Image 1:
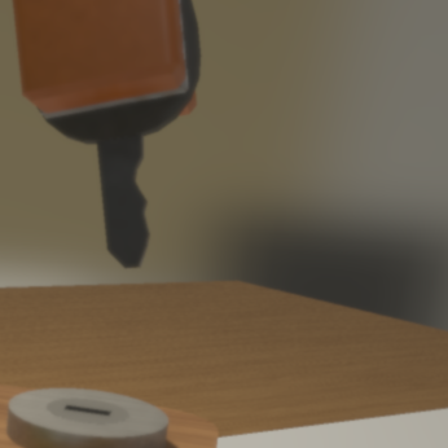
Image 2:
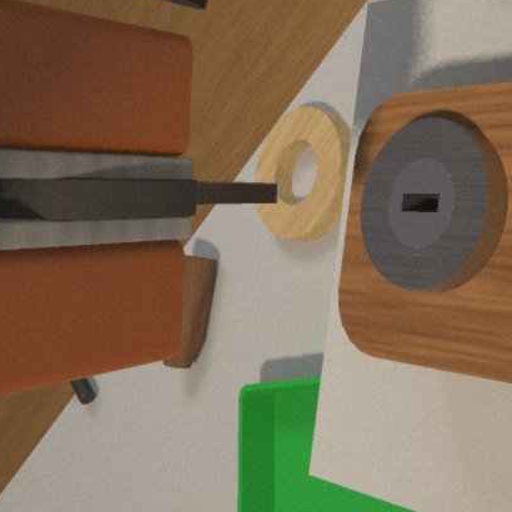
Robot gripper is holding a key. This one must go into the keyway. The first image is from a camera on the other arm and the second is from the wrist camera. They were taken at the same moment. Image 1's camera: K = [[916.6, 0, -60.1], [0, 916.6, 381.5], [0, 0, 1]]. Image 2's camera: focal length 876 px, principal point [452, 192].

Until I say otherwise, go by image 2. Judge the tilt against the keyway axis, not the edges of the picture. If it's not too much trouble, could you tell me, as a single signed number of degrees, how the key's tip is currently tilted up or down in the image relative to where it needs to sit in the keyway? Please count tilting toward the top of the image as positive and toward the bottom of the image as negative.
+7°

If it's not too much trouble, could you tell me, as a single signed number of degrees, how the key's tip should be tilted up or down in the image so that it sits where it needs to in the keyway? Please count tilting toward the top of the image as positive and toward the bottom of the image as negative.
-7°

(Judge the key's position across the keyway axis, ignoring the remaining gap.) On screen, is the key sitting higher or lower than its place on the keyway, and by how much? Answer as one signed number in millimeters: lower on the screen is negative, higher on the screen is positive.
-2.6 mm

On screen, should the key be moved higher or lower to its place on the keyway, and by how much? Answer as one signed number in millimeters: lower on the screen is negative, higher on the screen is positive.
+2.6 mm

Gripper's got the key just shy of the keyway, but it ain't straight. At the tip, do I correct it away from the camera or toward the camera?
Toward

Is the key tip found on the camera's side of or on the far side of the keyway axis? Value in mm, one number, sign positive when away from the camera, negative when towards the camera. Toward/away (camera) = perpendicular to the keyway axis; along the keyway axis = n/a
+3.9

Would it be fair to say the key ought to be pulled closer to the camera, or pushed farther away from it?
pulled

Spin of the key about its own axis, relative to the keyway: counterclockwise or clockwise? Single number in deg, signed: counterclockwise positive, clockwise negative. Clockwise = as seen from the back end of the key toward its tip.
-2

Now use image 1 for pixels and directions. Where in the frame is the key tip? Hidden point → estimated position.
[132, 267]

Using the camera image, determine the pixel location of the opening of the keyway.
[87, 410]

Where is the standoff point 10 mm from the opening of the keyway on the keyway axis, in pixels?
[94, 347]

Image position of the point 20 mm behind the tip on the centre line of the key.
[119, 132]

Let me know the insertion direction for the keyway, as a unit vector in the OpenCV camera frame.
[-0.06, 0.96, 0.27]

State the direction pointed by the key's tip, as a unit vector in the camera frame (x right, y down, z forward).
[0.11, 0.99, 0.06]

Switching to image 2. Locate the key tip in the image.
[271, 192]

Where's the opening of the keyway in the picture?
[420, 202]

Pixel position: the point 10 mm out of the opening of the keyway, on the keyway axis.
[368, 191]

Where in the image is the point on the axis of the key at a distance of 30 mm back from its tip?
[61, 192]

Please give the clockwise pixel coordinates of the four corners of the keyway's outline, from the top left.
[403, 193], [439, 193], [437, 212], [401, 211]

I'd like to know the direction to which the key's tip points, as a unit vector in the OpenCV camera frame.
[0.48, 0.00, 0.88]

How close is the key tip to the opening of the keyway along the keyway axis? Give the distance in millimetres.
22.3 mm

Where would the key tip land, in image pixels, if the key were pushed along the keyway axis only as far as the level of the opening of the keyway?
[397, 216]

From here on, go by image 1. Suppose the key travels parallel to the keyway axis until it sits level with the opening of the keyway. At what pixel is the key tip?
[116, 410]

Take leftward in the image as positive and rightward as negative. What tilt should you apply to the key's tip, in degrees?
12°

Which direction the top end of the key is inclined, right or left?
It is inclined to the left.
